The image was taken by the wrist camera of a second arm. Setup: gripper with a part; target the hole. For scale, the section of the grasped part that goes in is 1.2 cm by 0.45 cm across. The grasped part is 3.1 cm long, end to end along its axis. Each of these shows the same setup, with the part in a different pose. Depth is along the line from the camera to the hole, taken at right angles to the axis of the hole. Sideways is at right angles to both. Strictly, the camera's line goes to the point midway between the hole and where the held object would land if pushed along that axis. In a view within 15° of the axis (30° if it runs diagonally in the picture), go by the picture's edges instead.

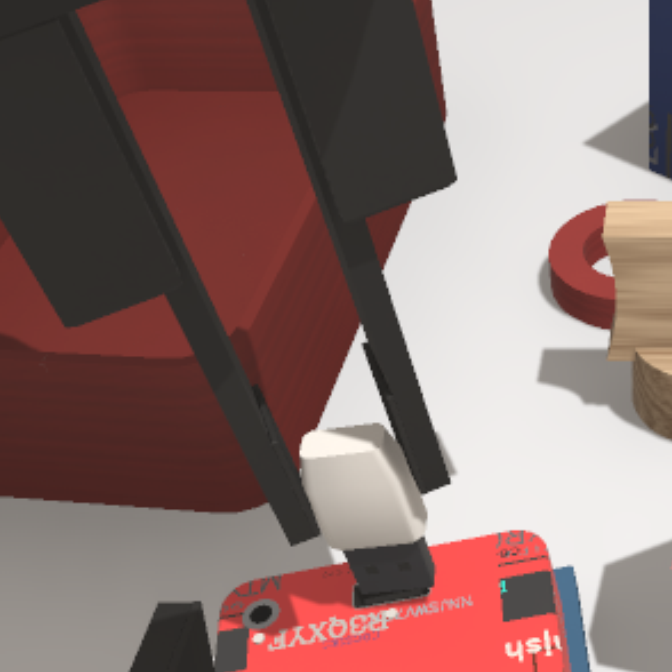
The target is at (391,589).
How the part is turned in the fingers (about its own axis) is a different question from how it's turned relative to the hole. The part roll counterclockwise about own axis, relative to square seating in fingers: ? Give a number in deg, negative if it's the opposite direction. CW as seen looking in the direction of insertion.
-22
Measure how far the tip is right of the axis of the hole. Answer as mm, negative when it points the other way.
+1.7
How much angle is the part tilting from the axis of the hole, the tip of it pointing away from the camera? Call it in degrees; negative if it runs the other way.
0
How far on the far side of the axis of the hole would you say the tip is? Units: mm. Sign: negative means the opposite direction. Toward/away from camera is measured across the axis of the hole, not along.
-3.6
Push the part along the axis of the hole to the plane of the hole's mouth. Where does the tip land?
(406,600)

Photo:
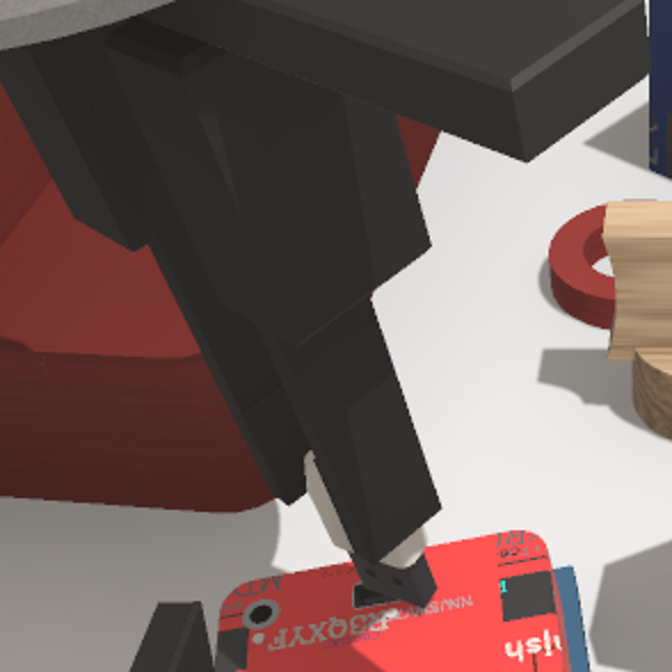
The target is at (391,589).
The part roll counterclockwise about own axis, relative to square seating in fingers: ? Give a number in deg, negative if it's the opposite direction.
+16
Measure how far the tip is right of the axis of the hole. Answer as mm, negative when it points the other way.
+1.5
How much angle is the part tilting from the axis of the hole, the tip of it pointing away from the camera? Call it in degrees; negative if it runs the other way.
+3
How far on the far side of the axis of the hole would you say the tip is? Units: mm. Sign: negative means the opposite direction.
-3.2
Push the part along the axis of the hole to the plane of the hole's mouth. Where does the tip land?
(405,599)

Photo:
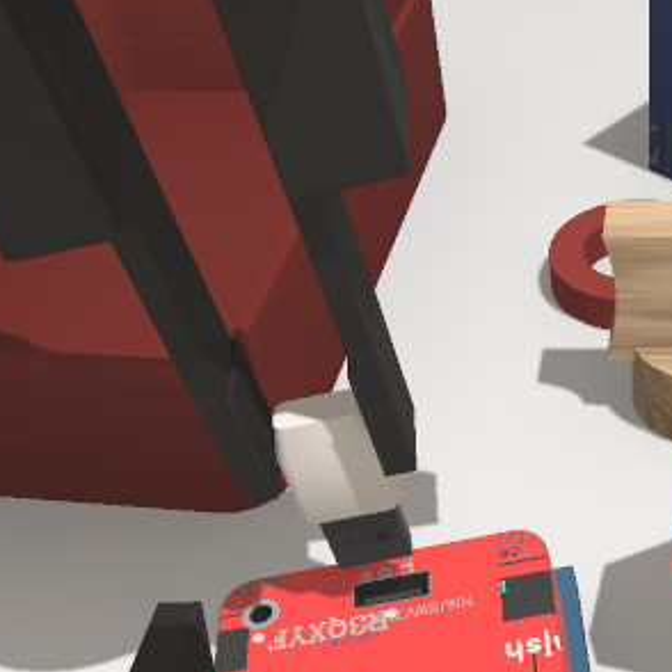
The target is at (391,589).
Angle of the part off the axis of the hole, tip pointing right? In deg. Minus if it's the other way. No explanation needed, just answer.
0
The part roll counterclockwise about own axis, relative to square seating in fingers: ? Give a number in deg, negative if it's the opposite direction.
0
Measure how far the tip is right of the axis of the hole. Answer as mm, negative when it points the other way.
0.0
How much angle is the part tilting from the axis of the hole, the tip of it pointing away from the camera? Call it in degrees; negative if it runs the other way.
0
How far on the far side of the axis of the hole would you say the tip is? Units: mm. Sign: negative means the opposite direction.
0.0
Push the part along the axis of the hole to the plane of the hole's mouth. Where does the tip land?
(391,589)

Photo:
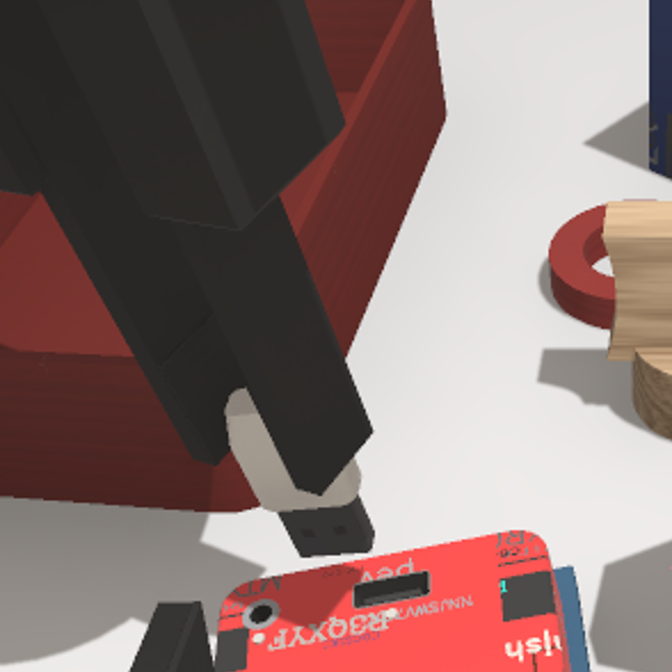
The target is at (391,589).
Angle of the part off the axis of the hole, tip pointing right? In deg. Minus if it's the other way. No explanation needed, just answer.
+1
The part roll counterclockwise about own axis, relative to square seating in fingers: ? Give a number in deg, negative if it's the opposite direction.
+25
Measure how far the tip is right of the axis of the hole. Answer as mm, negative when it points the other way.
-5.1
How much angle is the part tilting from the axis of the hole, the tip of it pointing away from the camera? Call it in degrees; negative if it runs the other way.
-1
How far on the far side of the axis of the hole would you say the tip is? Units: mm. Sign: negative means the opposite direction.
+2.3
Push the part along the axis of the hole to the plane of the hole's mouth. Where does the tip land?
(359,592)

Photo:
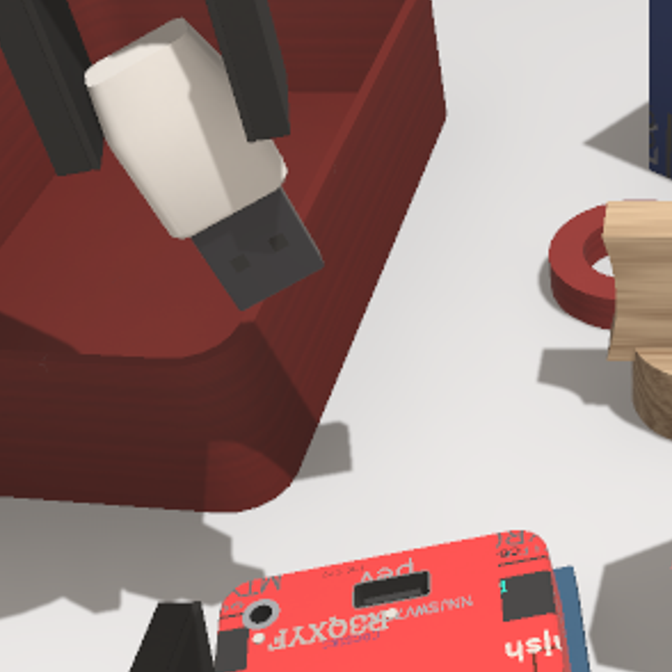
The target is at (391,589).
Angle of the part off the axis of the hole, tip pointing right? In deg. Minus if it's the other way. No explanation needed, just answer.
+9
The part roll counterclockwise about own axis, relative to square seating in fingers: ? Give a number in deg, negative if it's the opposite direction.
+9
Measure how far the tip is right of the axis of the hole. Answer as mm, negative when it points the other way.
+2.1
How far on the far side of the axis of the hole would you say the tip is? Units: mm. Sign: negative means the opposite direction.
-3.0
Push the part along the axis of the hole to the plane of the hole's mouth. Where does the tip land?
(408,596)

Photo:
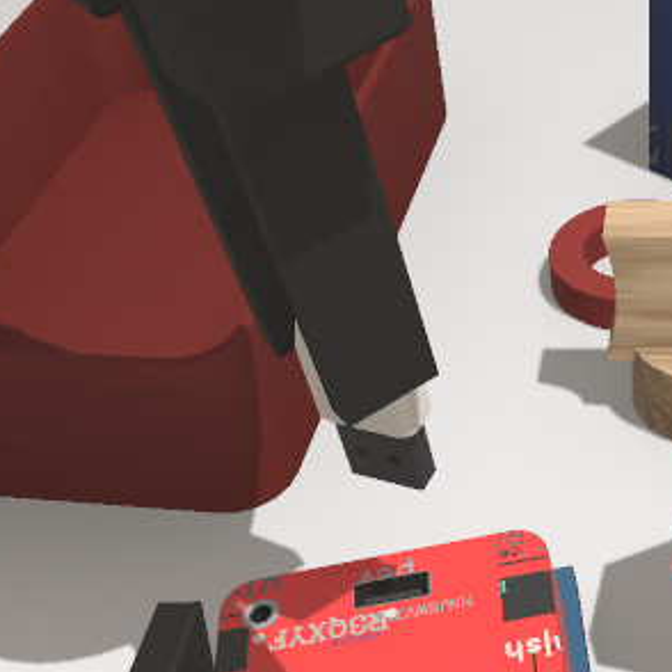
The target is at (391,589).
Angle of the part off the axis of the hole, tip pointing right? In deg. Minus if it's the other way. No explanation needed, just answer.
-2
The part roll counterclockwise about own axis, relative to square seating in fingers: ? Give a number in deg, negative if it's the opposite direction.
+31
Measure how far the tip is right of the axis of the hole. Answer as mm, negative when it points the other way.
+7.1
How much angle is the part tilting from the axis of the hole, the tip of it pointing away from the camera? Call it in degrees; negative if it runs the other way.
+4
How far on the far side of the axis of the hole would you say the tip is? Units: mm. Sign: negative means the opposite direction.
-4.9
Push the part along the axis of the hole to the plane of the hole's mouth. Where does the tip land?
(439,594)

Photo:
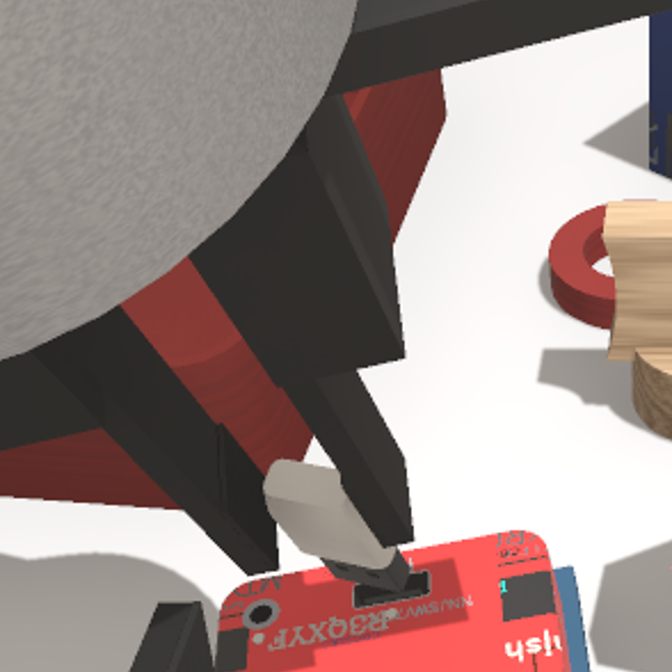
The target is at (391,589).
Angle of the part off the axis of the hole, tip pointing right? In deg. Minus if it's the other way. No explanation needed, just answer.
+6
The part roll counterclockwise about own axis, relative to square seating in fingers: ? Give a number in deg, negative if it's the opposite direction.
-25
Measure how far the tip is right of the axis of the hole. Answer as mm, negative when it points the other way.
-1.7
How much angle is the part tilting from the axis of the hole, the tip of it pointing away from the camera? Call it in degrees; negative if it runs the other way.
+16
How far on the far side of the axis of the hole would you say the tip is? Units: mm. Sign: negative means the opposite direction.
-3.1
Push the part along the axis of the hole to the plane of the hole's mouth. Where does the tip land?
(387,606)

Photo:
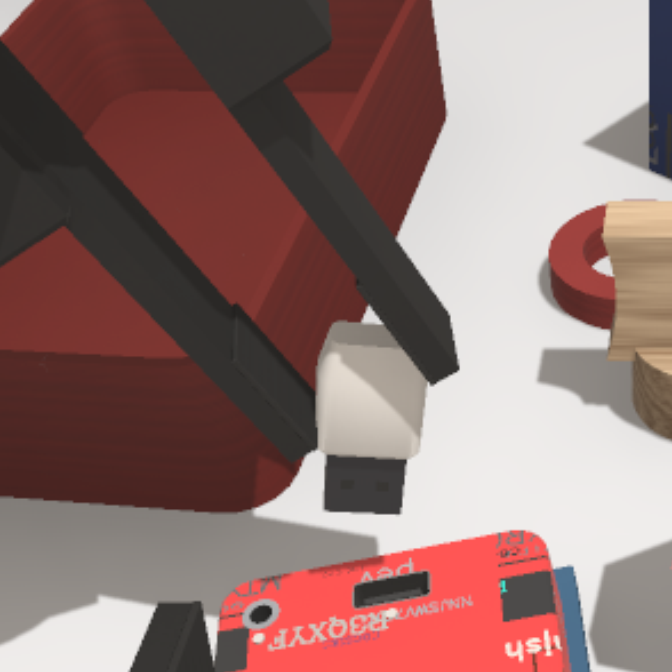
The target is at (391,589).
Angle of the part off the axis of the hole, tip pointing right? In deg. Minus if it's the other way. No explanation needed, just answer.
-21
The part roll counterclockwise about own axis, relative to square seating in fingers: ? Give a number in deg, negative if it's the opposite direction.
-1
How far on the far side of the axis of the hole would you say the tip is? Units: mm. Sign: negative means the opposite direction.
+3.5
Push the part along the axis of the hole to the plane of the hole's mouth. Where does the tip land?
(390,573)
